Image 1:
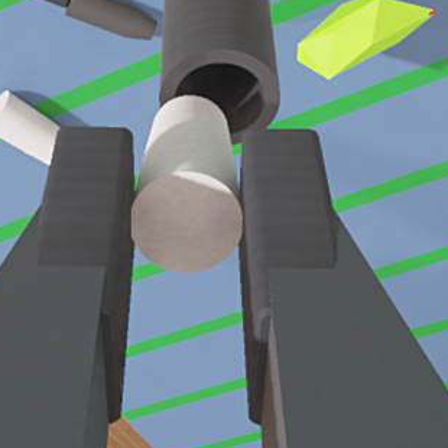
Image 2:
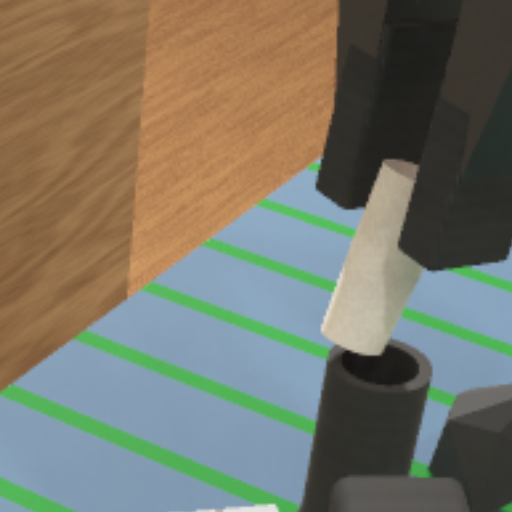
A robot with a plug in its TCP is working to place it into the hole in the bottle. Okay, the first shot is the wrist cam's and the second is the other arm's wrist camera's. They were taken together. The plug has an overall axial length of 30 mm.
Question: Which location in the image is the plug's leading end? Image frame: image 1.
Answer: (190, 131)

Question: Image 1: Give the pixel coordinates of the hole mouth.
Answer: (219, 100)

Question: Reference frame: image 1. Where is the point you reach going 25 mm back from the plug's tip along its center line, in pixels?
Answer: (187, 205)

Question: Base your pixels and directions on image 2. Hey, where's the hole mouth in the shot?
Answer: (380, 363)

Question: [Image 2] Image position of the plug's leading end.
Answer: (351, 340)

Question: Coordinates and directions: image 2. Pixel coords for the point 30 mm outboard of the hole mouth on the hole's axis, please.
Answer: (412, 202)

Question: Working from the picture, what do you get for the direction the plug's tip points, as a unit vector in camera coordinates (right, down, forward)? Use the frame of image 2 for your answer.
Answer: [-0.32, 0.83, 0.46]

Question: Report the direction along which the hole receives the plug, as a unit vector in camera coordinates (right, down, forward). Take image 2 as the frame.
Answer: [-0.07, 0.77, 0.63]

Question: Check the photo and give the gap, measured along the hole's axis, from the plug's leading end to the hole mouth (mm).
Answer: 3.1 mm

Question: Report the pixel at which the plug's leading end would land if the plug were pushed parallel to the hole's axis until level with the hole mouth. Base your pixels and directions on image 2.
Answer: (348, 355)

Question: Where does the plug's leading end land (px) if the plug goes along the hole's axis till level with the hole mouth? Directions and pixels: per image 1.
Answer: (190, 118)

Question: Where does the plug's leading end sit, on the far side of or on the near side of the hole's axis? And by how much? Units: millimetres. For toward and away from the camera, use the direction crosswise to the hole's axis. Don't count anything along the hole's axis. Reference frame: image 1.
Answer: far side, 3.4 mm

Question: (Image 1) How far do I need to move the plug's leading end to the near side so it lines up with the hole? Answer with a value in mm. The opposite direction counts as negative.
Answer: 3.4

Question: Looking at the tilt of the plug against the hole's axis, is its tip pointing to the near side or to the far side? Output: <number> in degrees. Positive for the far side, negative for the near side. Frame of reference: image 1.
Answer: 18

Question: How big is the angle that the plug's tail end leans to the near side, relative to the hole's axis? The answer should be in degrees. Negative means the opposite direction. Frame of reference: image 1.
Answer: 18

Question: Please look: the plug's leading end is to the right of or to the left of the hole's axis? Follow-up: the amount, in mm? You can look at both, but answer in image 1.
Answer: left, 4.4 mm
